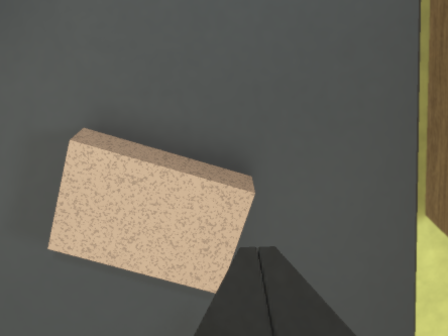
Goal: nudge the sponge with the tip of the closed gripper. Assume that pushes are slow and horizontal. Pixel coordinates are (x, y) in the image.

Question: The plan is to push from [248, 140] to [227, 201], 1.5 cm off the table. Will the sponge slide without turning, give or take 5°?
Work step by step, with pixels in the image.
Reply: In the image, it goes mostly down.
The center of mass is at [152, 211].
The push's line passes right of the center of mass.
Pushing down, right of the center of mass, turns it clockwise.
Answer: No
